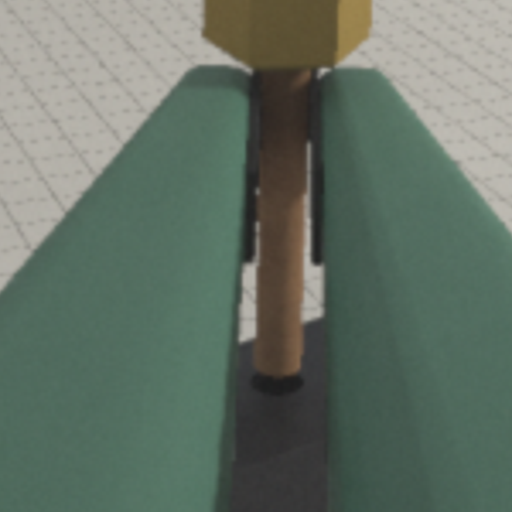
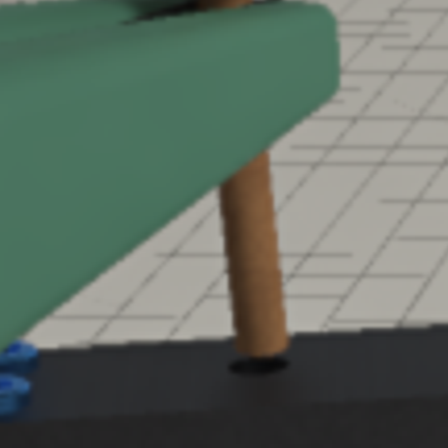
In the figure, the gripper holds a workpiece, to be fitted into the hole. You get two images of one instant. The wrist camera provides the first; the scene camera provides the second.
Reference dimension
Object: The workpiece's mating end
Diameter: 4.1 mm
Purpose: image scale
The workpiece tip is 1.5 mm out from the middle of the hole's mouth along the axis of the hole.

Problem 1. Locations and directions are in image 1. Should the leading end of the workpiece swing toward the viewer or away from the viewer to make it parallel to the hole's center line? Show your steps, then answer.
If it were straight, the workpiece would be seen about 62° from end-on
It's seen about 58° from end-on
Its top leans 62 - 58 = 4° toward the viewer, so its leading end points away from the viewer
So: Toward
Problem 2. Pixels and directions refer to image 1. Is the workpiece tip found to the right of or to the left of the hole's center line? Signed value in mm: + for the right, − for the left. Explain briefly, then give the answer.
Leading end at [277, 363], hole at [276, 381]
Gap along the axis ≈ 1.5 mm
Pushed straight in, it lands at [277, 378]
Its miss has a component of 0.6 px to the right
Scale that way ≈ 11.34 px/mm
Offset = 0.6 / 11.34 = 0.1 mm
So: 0.1
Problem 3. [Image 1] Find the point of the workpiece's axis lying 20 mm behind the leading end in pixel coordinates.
[283, 156]
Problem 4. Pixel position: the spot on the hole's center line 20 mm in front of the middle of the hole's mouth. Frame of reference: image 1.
[279, 167]
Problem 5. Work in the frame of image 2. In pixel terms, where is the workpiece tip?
[262, 345]
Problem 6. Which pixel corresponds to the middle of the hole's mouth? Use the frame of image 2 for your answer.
[258, 365]
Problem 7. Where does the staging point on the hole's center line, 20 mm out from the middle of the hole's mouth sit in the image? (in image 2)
[241, 112]
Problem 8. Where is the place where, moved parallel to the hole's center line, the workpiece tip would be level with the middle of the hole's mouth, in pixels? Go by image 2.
[263, 363]
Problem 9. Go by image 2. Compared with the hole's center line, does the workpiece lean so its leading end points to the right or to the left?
Right
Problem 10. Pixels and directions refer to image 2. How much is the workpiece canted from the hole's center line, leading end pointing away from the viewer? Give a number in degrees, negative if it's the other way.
4
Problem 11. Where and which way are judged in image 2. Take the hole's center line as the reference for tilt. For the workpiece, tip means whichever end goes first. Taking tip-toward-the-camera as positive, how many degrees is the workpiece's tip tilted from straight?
-4 degrees
